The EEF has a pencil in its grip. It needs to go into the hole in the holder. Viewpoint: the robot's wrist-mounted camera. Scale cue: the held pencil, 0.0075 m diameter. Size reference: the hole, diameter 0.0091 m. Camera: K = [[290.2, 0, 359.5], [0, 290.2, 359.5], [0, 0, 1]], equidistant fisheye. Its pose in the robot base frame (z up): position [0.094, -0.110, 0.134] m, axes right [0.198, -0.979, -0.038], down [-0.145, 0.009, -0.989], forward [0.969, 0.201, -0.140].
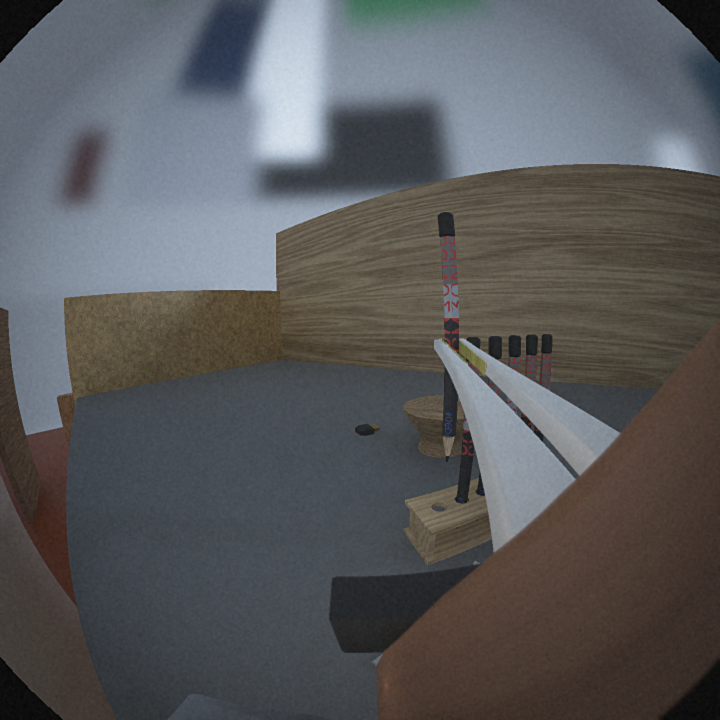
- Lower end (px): [446, 461]
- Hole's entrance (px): [439, 506]
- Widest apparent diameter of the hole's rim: 15 px
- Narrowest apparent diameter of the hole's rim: 9 px
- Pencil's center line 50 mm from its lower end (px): [451, 364]
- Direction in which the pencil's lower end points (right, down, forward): [0.04, 0.99, 0.14]
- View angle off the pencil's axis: 62°
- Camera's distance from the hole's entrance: 17.8 cm
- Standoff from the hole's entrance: 35.2 mm
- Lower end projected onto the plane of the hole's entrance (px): [441, 515]
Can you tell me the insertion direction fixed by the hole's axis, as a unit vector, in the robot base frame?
[0.00, 0.00, -1.00]
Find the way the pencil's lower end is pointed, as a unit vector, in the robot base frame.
[0.00, 0.00, -1.00]
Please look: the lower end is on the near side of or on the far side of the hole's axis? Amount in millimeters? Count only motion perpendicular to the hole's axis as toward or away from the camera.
Near side, 7.7 mm
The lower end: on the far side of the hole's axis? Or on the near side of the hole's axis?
Near side
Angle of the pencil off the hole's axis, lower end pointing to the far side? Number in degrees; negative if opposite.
0
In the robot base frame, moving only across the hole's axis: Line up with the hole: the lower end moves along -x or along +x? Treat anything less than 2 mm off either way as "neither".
+x
